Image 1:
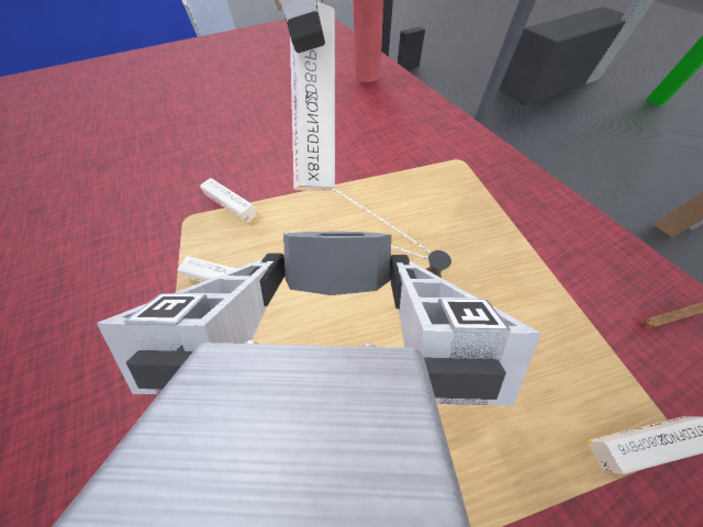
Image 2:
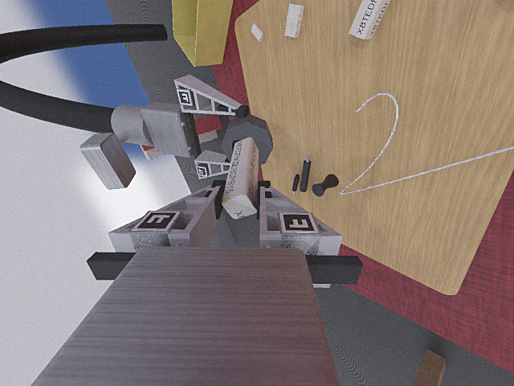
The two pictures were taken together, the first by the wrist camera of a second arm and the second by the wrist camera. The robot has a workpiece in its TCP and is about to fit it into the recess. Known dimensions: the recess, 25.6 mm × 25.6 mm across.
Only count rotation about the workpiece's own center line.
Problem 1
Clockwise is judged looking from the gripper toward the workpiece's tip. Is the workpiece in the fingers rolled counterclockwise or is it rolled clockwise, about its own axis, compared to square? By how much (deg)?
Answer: Counterclockwise, 25°
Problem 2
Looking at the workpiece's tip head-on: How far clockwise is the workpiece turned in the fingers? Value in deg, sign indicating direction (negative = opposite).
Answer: +25
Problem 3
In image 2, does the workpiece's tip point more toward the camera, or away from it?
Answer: Away
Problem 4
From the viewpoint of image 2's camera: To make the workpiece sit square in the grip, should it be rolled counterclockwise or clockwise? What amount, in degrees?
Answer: Clockwise, 25°
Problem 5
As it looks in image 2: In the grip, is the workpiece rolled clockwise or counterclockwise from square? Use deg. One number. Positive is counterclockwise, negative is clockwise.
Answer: +25
